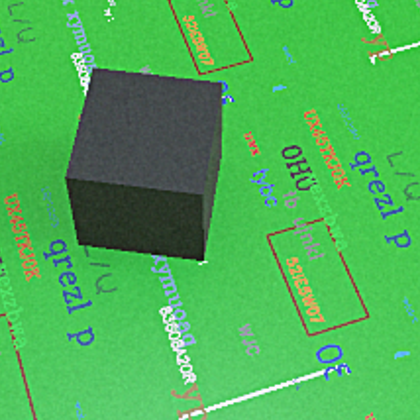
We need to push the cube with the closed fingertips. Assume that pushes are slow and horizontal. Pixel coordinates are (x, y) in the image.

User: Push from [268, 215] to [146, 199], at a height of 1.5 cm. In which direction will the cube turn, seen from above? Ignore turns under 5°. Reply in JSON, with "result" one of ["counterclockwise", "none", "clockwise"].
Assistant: {"result": "clockwise"}
